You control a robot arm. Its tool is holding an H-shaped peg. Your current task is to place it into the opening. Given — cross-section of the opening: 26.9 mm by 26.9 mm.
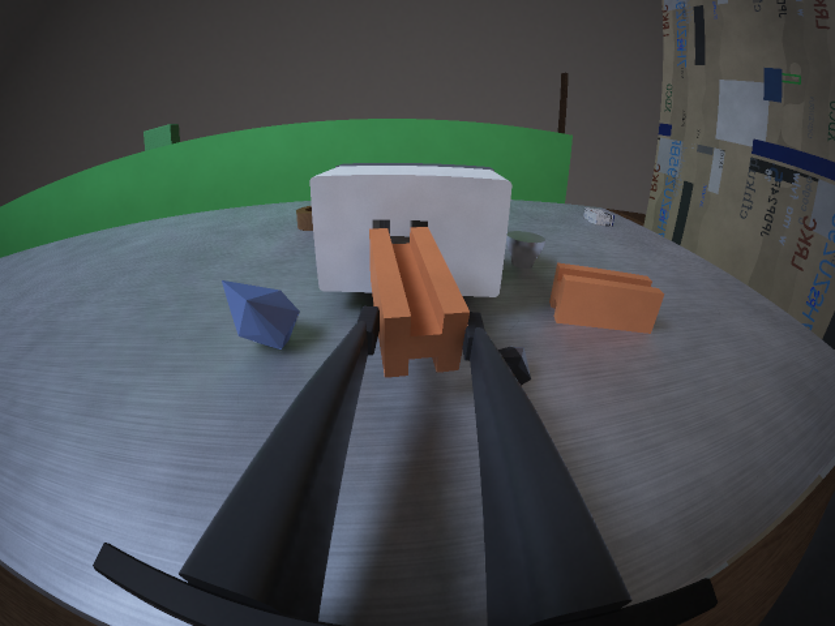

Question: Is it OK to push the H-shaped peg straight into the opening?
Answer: Not yet. Swing the H-shaped peg's rear end 15° left and 6° toward the camera, pivoting on its tip. Then guide it straight in.

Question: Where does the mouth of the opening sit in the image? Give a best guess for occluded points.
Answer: (400, 246)

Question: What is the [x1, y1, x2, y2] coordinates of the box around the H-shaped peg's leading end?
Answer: [369, 227, 427, 278]

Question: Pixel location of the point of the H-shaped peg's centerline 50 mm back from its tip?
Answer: (417, 321)

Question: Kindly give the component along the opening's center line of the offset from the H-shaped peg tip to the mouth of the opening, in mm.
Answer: 10.6 mm

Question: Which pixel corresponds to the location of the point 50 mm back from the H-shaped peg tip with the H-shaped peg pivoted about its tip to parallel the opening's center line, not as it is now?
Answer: (385, 303)

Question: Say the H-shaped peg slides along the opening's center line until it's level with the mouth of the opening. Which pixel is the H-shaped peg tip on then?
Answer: (400, 246)
